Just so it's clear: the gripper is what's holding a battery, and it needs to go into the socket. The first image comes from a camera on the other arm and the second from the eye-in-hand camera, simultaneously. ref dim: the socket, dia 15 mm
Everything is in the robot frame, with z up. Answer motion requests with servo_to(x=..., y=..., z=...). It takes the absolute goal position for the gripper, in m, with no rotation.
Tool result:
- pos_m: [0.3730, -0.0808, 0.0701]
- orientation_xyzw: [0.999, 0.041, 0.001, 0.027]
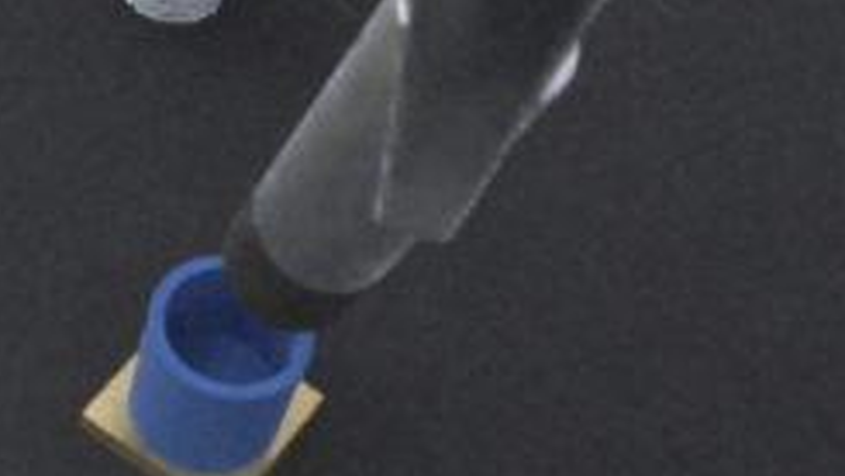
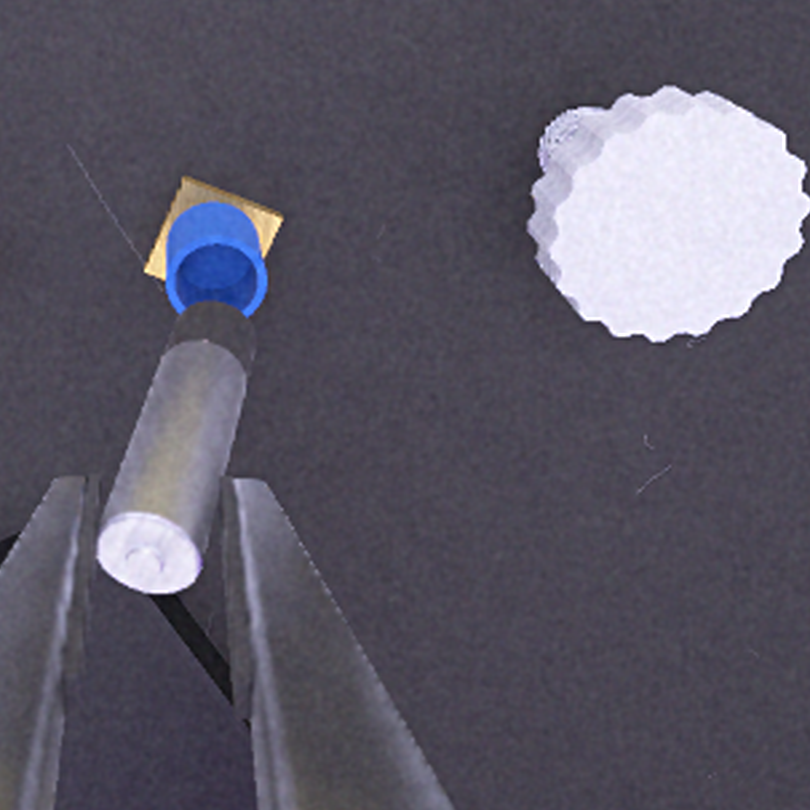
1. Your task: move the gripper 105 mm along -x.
servo_to(x=0.2680, y=-0.0808, z=0.0701)
